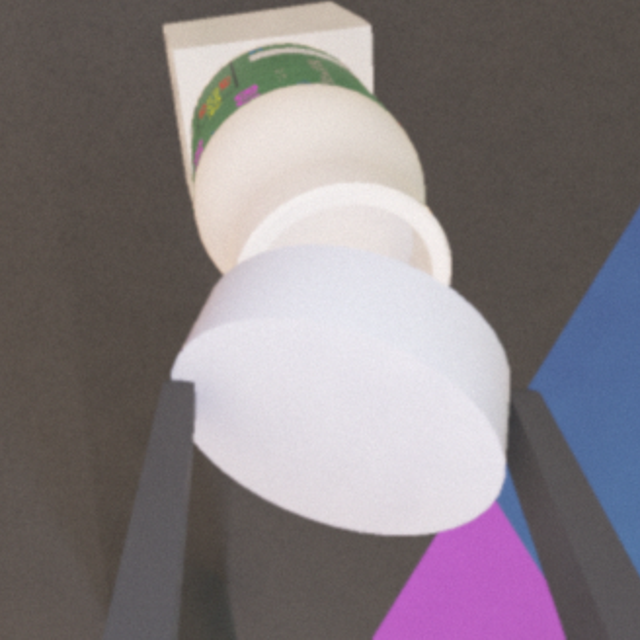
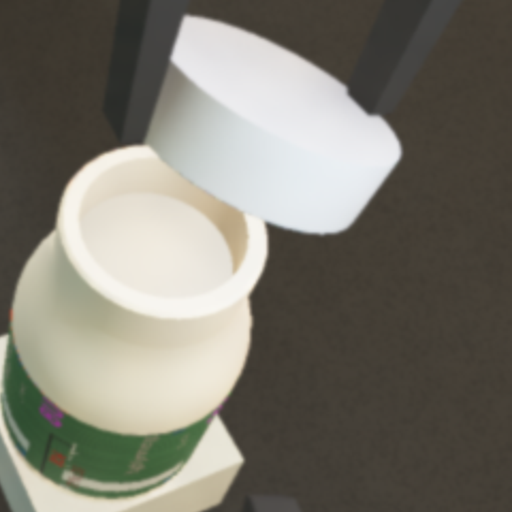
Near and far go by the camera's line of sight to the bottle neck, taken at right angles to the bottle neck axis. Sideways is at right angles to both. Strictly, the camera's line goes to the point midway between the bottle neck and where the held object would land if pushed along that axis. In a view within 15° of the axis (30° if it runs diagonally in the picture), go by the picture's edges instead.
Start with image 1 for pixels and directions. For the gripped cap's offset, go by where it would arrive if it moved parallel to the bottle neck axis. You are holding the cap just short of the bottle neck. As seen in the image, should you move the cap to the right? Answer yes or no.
Yes
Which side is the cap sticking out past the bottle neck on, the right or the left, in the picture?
left
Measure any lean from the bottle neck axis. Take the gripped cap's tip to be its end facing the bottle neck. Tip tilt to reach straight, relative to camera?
4° away from the camera.
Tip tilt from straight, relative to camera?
4° toward the camera.
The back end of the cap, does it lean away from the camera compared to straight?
Yes
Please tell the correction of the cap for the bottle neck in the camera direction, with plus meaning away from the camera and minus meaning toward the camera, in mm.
+9 mm
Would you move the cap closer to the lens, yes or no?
No
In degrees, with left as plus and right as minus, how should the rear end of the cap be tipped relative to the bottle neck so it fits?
-28°
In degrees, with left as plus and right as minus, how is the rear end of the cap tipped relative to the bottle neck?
+28°
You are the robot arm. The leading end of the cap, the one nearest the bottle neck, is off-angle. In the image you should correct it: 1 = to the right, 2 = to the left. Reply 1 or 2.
2
